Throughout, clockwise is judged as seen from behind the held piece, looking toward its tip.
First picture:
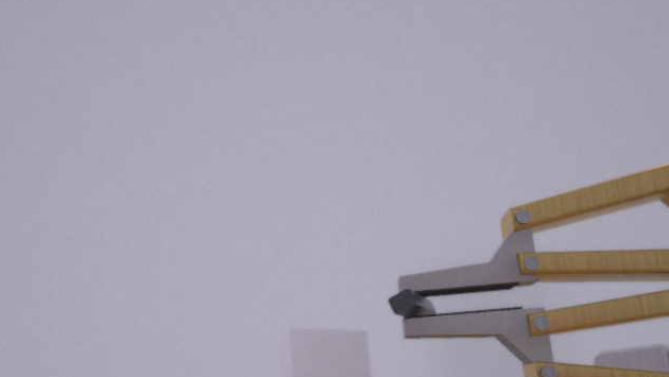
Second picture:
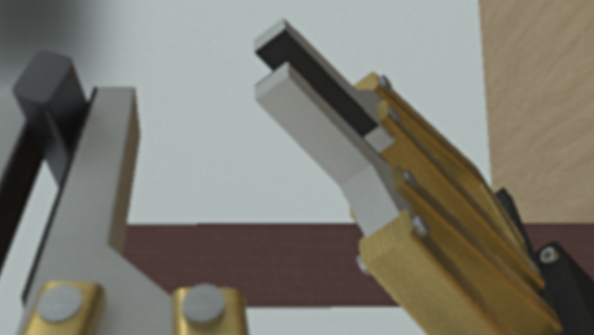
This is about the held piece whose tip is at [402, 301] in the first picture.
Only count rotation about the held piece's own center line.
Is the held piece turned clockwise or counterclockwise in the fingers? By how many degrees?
clockwise, 20°
